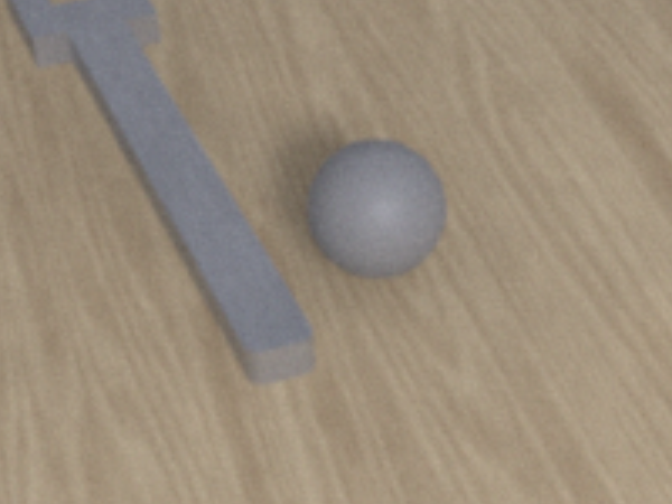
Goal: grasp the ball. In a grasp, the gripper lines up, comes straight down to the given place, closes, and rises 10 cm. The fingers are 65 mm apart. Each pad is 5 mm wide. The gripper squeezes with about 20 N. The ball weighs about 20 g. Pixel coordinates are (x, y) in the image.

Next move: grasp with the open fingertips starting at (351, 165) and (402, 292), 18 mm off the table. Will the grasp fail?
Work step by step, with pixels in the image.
Way in: clear.
The fingers overlap it by 22 mm from their tips.
Width at the pads: 39 mm
Once gripped, the pads press on it head-on.
Weight: about 20 g
Center of mass: (376, 209), 2 mm horizontally from the middle of where it's gripped
The pads can hold that.
Answer: No.
